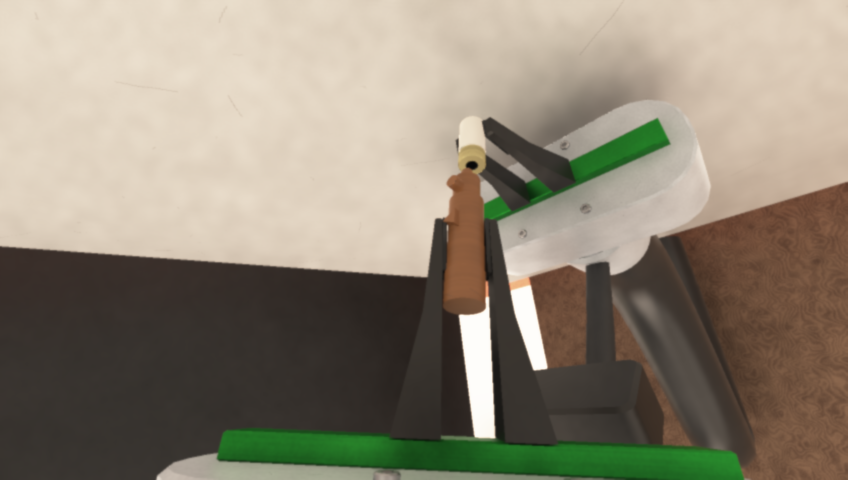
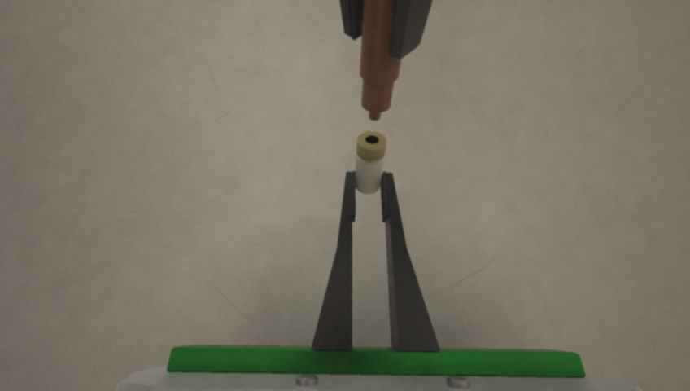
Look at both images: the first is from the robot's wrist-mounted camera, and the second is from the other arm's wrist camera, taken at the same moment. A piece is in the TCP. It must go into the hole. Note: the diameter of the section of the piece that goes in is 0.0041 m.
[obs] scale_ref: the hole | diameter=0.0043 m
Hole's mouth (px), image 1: [471, 165]
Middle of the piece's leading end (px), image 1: [466, 172]
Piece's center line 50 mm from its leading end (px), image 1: [464, 301]
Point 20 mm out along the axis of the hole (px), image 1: [471, 206]
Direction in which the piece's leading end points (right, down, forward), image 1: [0.09, -0.82, 0.57]
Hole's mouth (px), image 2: [372, 139]
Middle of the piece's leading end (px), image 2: [374, 117]
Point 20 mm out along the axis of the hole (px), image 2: [378, 83]
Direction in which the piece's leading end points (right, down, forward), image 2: [-0.01, 0.64, 0.77]
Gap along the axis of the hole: 6.5 mm
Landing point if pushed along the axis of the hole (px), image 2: [372, 133]
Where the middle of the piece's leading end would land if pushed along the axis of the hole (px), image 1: [467, 159]
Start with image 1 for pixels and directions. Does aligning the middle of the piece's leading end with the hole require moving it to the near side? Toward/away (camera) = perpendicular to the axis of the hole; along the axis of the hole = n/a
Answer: No
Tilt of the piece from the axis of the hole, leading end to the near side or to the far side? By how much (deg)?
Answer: 0°
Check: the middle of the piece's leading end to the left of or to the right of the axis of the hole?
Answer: Left
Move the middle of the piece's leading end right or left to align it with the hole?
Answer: Right
